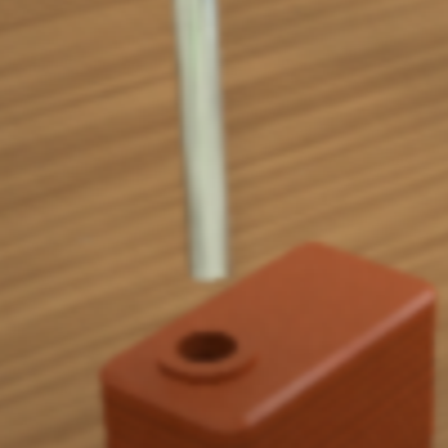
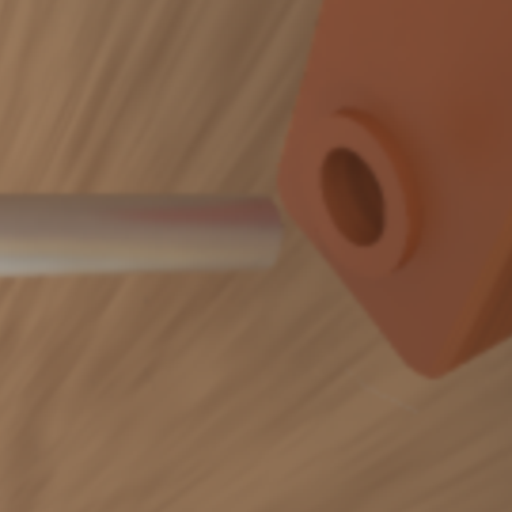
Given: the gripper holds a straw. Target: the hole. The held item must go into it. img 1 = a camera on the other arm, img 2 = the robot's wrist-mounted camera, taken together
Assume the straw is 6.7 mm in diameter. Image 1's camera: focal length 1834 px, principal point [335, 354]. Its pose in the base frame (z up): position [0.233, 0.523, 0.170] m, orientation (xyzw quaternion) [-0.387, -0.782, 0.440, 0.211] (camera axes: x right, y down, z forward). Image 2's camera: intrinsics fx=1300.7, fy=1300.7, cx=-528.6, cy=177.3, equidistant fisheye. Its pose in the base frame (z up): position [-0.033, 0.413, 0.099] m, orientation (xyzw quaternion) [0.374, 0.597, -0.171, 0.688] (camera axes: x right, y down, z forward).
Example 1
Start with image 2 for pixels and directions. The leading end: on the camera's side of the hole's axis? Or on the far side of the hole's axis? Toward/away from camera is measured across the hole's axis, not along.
Camera's side
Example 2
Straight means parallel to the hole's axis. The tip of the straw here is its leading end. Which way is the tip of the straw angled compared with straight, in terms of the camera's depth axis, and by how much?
Away from the camera, 5°
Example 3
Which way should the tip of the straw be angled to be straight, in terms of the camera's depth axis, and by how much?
Toward the camera, 5°
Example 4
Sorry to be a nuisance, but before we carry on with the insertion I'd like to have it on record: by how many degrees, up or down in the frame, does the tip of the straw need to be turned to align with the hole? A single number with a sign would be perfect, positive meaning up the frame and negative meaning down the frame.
+18°
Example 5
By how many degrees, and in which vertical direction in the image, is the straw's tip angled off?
18° down
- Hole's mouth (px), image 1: [206, 346]
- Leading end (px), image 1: [210, 275]
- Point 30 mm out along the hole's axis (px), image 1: [196, 169]
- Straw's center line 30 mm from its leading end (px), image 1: [198, 73]
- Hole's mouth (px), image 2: [352, 197]
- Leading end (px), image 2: [260, 232]
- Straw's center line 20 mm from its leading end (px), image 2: [65, 234]
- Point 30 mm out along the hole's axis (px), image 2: [90, 310]
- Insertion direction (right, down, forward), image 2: [0.95, -0.31, -0.01]
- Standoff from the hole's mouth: 12 mm
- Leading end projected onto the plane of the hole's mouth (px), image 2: [357, 189]
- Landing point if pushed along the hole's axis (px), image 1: [213, 343]
